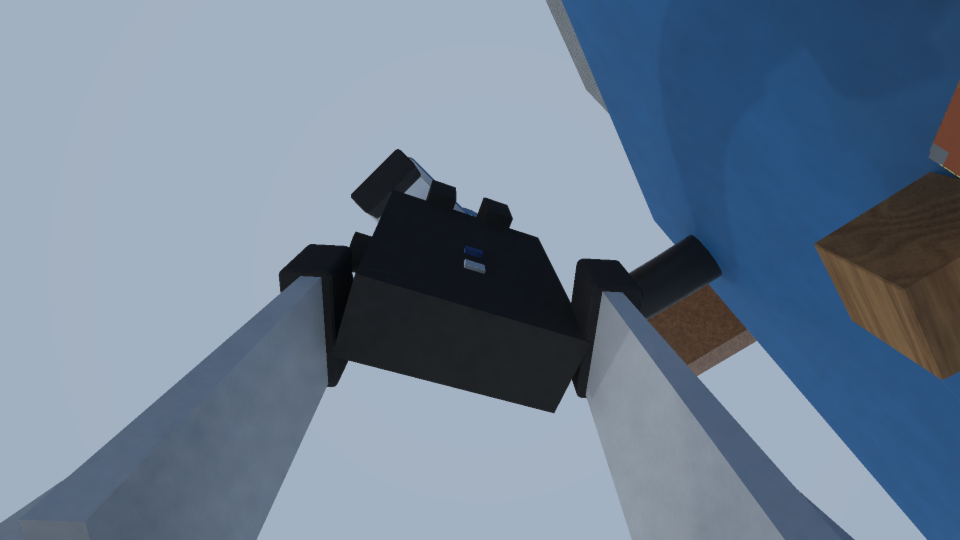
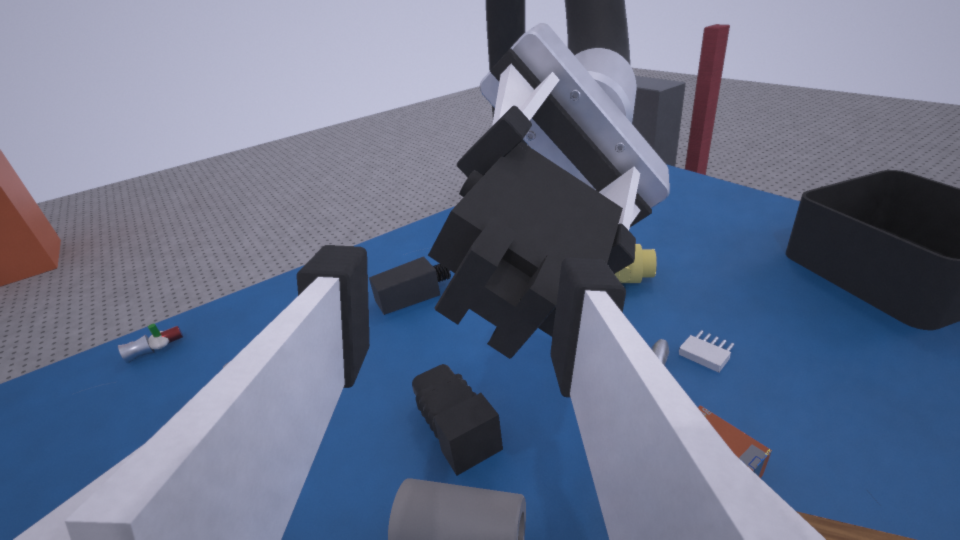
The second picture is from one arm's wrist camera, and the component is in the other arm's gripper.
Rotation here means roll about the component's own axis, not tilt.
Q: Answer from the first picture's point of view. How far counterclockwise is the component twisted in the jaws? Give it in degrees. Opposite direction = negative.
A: -16
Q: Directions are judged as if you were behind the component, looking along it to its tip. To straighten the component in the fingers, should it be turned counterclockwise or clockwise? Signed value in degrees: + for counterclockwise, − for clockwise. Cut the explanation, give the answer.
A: +16
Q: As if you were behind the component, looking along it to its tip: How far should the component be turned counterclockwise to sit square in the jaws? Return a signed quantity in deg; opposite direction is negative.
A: +16
